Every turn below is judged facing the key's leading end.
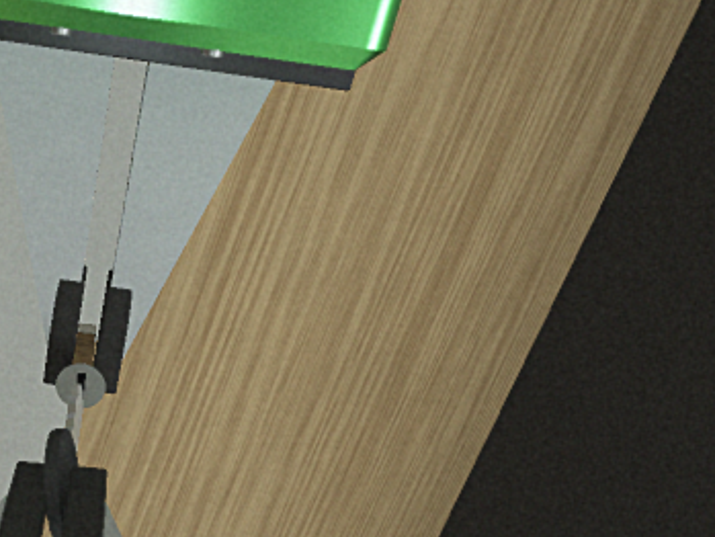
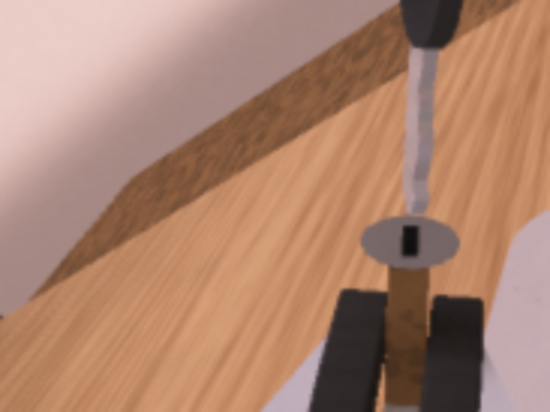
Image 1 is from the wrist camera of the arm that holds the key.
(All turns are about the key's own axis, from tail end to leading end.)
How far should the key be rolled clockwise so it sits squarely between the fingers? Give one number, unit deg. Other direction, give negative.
-12
